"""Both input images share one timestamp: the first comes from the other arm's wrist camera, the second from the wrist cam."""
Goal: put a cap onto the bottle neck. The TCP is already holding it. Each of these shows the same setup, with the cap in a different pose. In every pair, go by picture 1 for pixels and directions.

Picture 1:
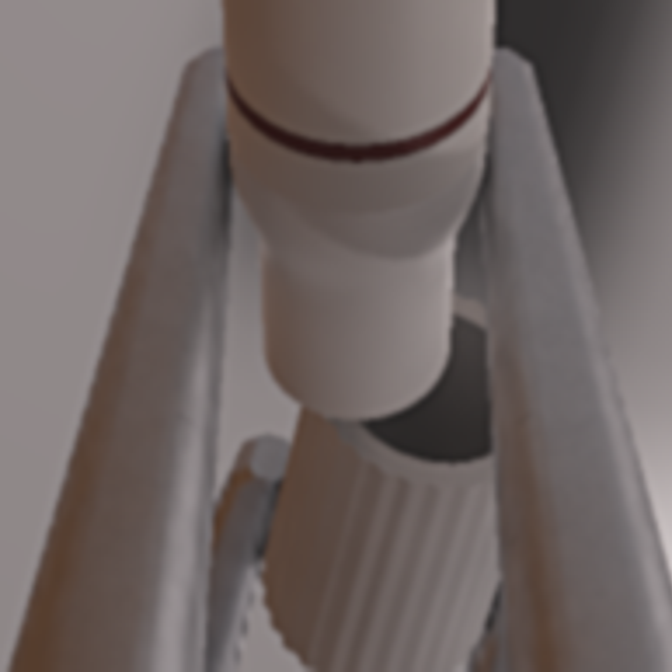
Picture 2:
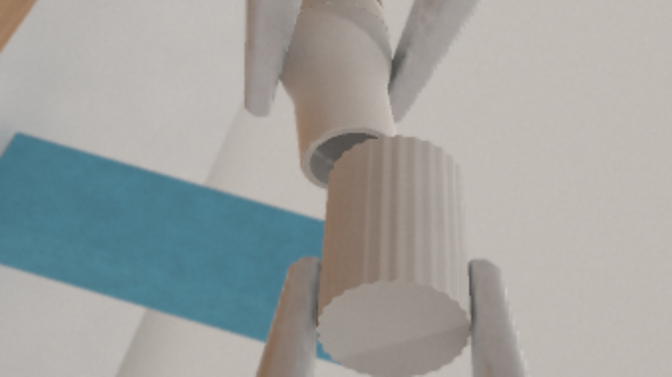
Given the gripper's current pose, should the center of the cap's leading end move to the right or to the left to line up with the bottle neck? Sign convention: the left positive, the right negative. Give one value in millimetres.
6.0

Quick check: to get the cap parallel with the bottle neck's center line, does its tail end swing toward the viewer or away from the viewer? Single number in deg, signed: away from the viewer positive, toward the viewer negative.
3

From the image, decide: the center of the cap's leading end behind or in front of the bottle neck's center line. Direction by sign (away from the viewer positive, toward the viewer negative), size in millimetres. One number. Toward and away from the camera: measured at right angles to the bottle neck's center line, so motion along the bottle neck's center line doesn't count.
-0.1

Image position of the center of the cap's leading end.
(433, 382)

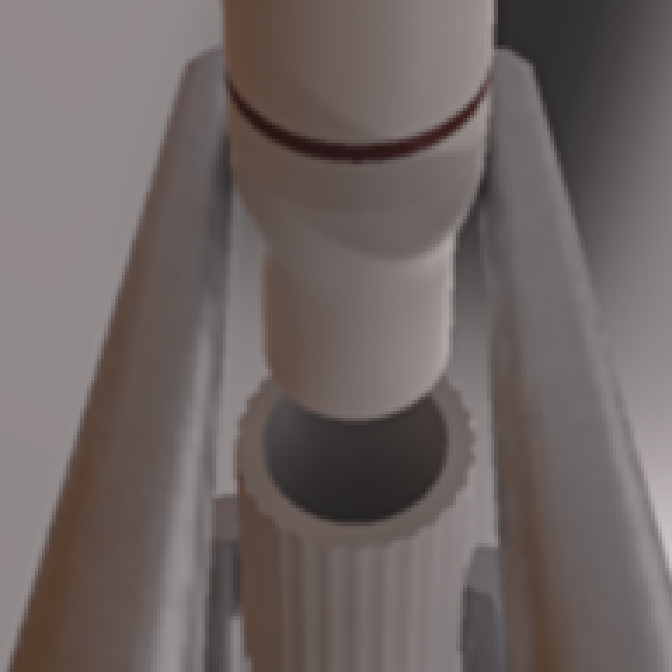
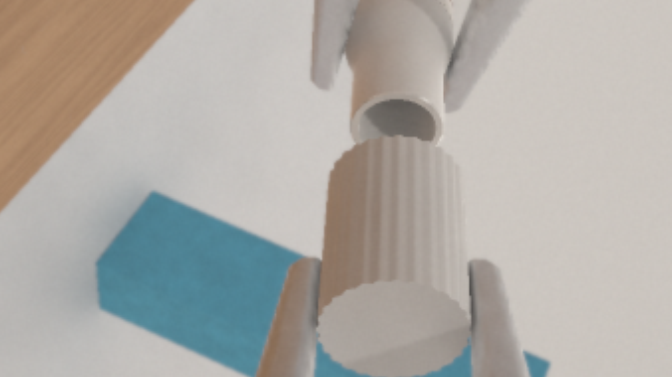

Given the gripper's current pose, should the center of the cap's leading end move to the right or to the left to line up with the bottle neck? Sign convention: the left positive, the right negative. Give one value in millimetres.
0.0

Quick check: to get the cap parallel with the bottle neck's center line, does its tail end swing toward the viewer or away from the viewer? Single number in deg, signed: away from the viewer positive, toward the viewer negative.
0

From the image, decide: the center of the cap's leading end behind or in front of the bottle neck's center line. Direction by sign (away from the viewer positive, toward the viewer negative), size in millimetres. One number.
0.0

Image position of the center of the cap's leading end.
(355, 440)

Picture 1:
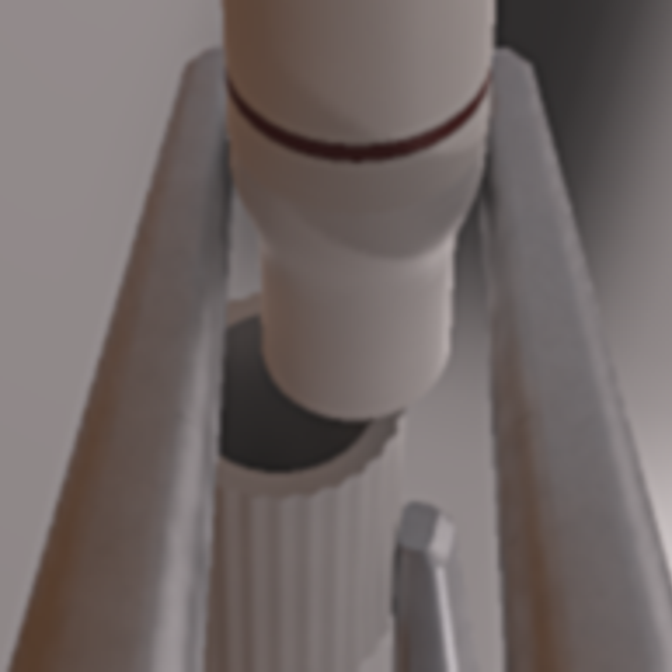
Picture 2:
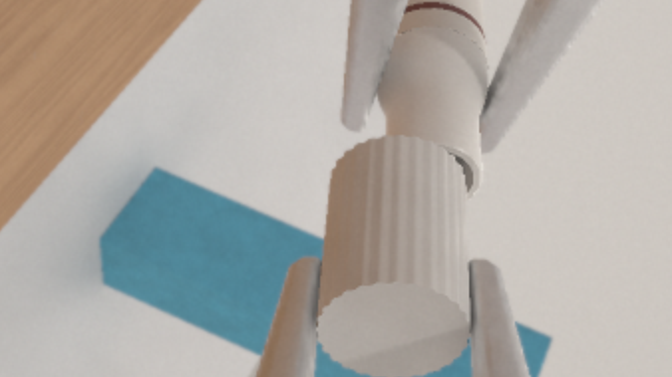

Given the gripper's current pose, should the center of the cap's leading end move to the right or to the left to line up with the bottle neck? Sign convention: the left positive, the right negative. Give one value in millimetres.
-5.6

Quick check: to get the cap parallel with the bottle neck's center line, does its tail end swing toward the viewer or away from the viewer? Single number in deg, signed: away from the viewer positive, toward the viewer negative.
0

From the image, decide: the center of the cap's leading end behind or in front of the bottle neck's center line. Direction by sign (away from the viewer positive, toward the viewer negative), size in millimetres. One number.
-1.2

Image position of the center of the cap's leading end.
(282, 389)

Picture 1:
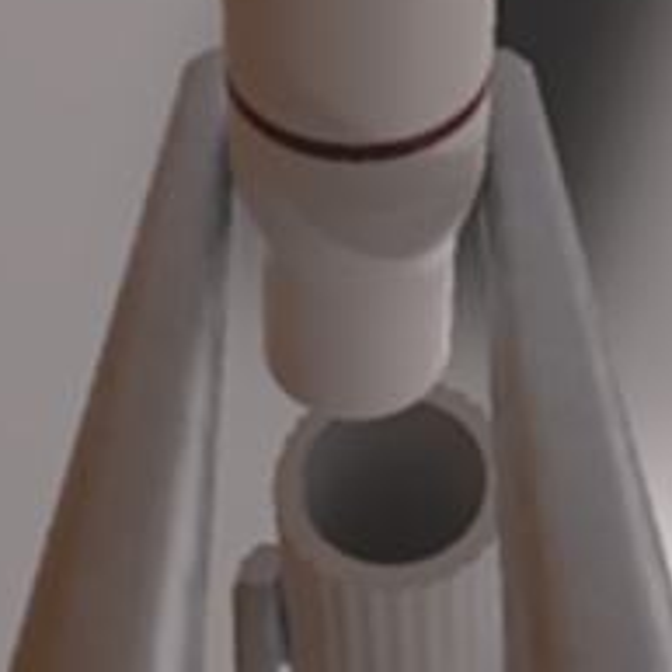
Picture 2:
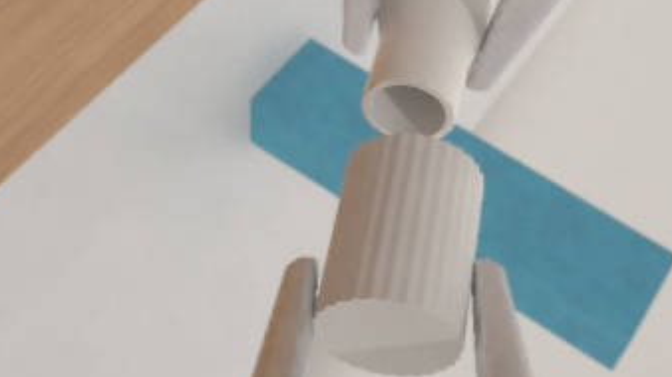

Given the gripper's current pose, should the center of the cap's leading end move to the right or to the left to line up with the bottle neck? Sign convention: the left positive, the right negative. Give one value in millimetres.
3.0

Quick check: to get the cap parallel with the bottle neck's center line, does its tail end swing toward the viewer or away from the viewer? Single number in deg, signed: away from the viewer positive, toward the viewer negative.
-1

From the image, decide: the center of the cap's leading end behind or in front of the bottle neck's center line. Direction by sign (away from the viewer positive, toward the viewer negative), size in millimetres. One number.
-2.5

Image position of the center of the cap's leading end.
(393, 478)

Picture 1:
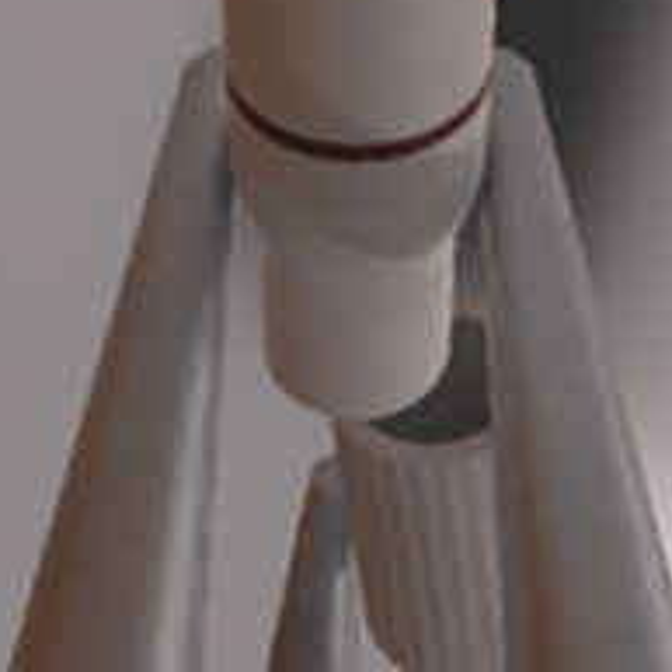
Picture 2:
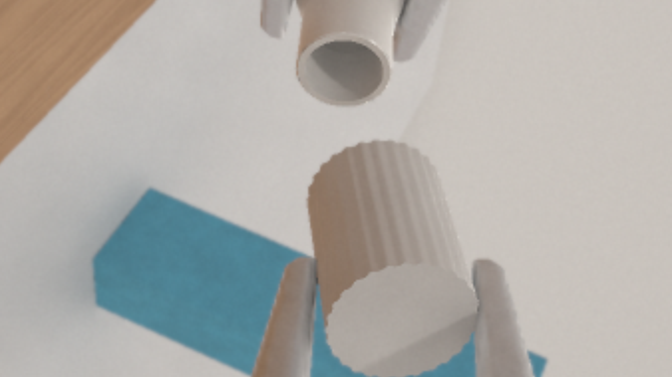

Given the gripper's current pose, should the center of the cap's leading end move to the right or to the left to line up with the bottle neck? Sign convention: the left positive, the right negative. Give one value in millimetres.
6.7

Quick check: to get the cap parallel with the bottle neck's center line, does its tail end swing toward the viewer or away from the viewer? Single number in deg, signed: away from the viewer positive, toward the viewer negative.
9

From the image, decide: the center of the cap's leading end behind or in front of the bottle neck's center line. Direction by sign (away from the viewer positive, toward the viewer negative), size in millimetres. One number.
8.8

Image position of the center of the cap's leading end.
(438, 377)

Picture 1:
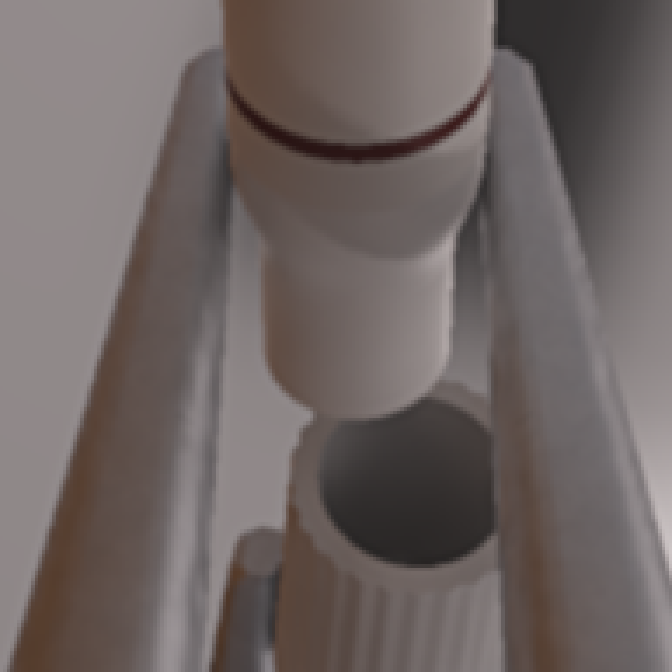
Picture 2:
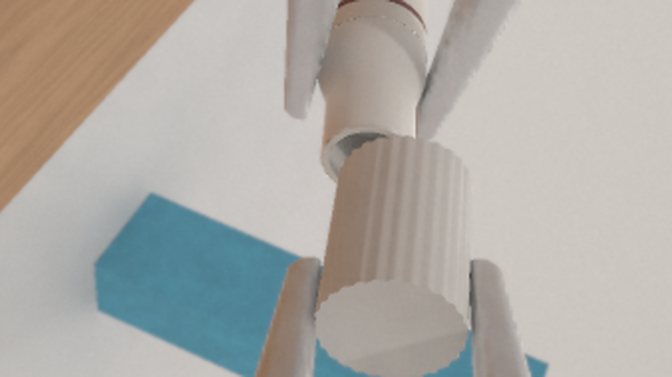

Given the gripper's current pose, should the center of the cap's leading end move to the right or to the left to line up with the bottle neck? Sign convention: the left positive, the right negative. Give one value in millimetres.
4.6

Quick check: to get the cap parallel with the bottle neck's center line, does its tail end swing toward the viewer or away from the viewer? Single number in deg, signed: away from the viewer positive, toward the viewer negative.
-1

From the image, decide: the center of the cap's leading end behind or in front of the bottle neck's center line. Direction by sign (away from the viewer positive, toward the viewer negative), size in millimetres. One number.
-5.1

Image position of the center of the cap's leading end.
(414, 477)
